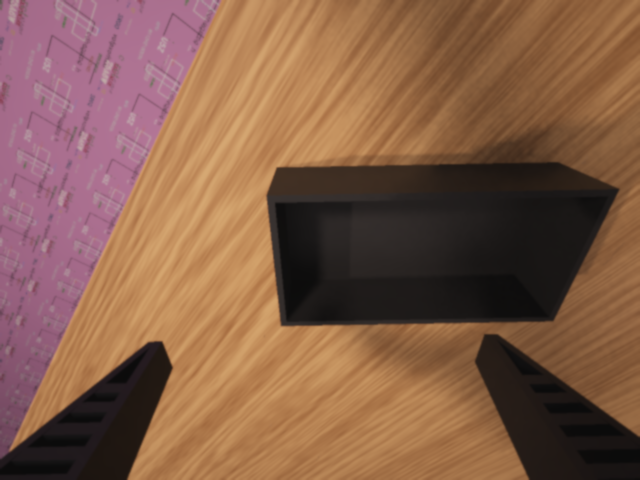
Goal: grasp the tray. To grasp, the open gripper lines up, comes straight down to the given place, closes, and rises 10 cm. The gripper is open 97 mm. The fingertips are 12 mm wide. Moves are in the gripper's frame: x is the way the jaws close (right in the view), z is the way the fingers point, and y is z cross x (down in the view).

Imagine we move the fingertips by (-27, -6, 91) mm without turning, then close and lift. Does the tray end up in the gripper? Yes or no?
Yes

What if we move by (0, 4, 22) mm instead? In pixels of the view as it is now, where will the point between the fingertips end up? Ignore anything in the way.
(322, 311)

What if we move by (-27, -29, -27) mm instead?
(179, 366)

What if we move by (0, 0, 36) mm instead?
(321, 280)

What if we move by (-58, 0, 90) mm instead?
(216, 222)
